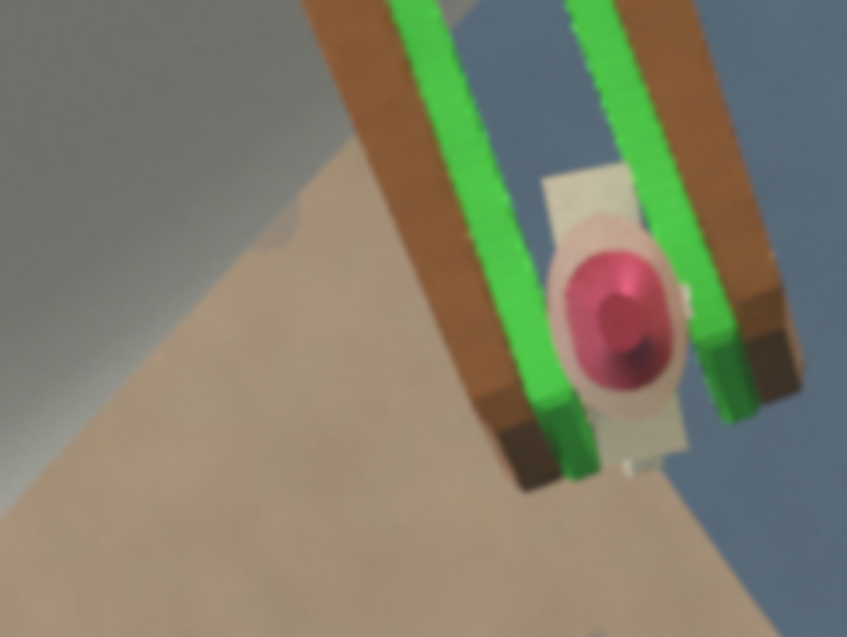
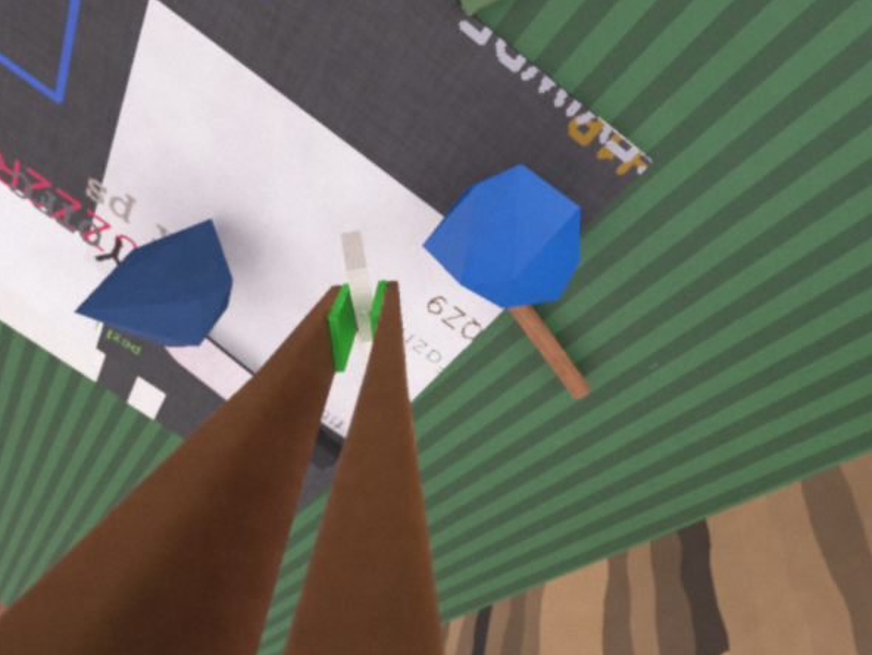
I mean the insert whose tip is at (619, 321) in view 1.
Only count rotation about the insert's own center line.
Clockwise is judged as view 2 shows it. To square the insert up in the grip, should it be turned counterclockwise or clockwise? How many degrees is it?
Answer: Clockwise, 9°
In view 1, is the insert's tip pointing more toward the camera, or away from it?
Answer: Toward
